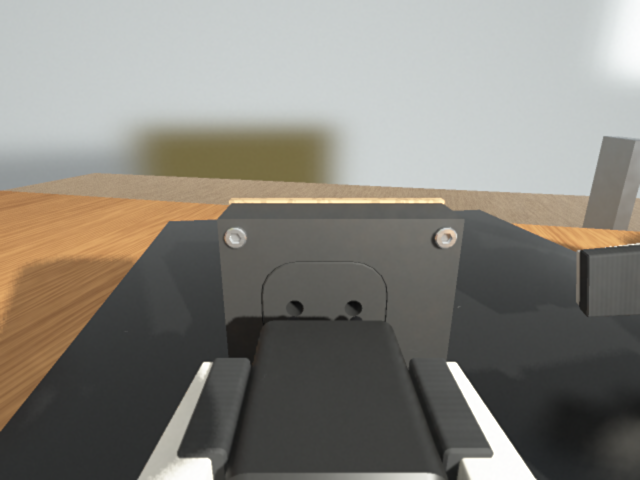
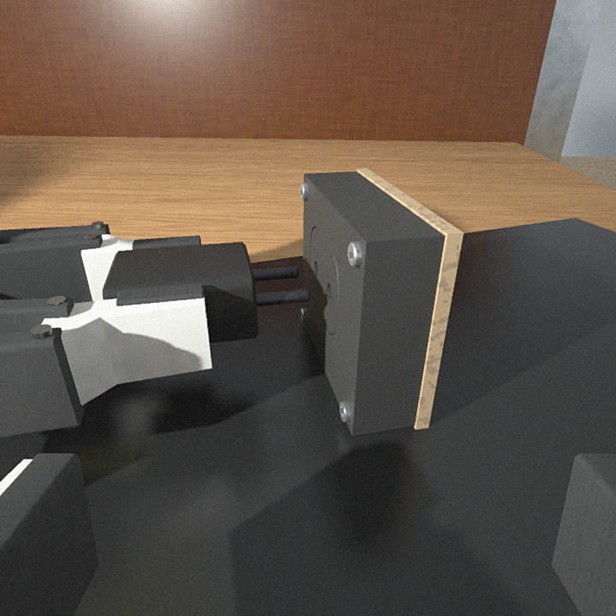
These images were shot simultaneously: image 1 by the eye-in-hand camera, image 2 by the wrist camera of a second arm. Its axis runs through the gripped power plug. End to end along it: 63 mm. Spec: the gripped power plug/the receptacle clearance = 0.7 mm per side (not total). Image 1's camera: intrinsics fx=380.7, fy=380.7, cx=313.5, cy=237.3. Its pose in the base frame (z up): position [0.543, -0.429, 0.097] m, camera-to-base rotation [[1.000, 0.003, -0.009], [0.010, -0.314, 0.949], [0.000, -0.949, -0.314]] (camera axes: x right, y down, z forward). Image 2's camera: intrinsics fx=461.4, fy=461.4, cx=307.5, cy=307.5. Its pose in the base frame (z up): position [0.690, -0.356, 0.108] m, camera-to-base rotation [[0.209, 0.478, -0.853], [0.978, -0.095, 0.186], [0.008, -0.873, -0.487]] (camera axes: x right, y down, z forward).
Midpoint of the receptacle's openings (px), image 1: [324, 308]
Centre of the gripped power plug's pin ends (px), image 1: [324, 321]
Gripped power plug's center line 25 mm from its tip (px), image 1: [327, 374]
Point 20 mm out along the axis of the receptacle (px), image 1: [326, 344]
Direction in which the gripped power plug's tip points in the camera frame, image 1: [0.00, -0.31, 0.95]
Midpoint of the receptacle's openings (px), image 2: [322, 279]
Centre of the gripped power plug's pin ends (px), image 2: [302, 282]
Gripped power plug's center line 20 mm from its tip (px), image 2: [246, 288]
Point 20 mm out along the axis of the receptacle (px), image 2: [266, 284]
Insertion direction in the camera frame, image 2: [0.98, -0.10, 0.19]
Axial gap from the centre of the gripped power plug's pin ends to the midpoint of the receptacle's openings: 7.1 mm
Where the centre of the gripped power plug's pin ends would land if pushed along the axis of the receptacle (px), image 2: [322, 281]
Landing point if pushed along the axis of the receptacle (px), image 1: [324, 310]
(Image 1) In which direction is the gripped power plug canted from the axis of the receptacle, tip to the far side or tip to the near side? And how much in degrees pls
0 degrees
